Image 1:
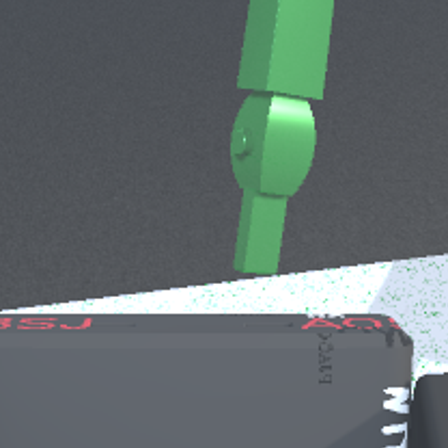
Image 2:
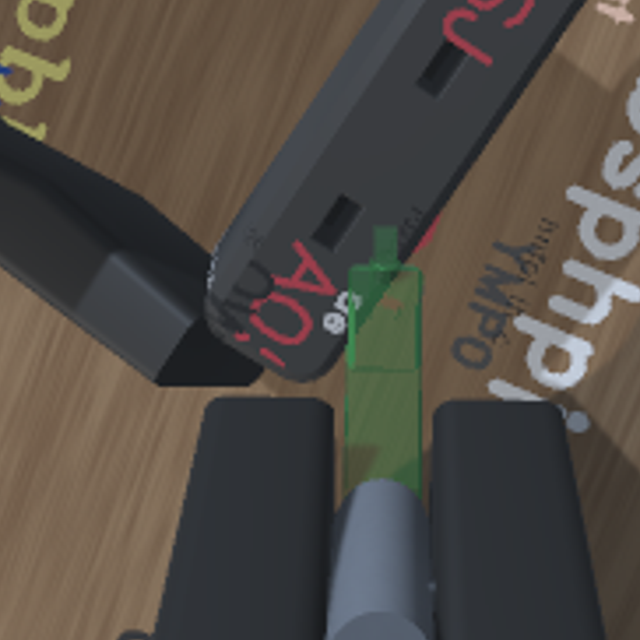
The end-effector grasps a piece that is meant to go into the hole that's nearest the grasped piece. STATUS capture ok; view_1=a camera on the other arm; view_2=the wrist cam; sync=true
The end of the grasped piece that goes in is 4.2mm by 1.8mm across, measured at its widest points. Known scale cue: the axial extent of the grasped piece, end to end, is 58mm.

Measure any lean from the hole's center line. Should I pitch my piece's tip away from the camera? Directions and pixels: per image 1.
Yes.

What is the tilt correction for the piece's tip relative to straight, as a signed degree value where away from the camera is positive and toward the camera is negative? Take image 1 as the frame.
+1.7°

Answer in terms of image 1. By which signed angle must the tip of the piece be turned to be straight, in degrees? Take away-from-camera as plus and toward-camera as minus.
+1.7°

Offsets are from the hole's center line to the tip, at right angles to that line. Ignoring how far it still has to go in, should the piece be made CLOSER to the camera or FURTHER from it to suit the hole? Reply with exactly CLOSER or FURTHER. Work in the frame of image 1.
CLOSER

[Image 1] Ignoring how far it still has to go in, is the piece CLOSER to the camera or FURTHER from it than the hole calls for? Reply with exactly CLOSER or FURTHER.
FURTHER

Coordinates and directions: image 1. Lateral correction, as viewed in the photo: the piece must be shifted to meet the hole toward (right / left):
Right

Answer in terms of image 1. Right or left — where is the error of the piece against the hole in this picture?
Left

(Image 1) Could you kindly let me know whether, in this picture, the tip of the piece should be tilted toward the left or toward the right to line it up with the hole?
The tip should be tilted toward the right.
